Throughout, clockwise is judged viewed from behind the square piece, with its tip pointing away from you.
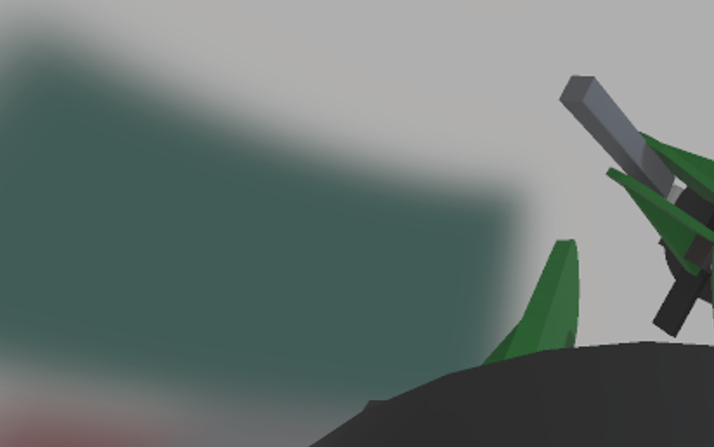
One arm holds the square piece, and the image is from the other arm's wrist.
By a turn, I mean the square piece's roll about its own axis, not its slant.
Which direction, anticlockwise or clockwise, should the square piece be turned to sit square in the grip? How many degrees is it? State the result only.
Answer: 15 deg anticlockwise

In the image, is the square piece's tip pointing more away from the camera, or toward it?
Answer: toward

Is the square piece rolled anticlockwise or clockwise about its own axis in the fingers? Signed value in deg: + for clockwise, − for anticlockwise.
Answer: 15
